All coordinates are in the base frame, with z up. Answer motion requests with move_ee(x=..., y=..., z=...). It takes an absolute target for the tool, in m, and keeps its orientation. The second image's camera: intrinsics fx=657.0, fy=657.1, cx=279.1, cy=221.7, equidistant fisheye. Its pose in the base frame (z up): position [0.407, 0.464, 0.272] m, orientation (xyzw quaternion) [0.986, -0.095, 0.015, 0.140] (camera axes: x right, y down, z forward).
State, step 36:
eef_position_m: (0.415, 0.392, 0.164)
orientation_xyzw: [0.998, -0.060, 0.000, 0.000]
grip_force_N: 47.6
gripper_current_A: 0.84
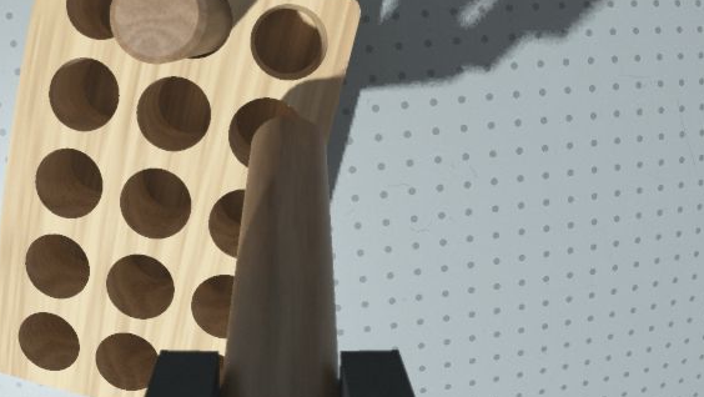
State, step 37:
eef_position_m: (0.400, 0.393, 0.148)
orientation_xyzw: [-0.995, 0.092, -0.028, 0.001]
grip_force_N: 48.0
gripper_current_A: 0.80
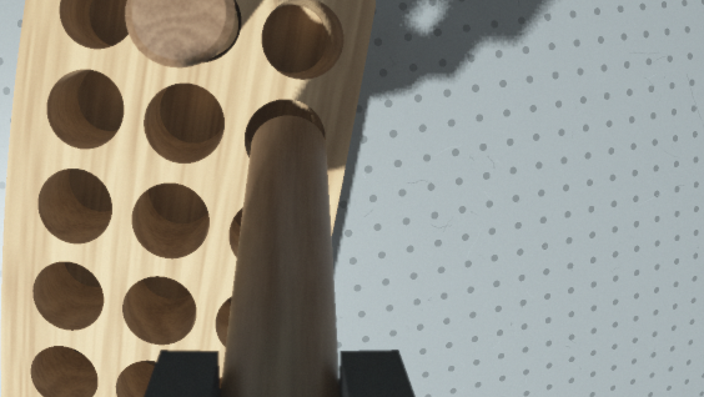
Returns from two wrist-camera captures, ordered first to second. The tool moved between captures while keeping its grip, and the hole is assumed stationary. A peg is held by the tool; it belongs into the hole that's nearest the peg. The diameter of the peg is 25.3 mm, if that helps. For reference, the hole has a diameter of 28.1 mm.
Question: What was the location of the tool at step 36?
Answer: (0.415, 0.392, 0.164)
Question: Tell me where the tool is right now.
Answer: (0.400, 0.393, 0.148)
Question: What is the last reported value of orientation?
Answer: [-0.995, 0.092, -0.028, 0.001]
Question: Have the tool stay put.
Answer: move_ee(x=0.400, y=0.393, z=0.148)
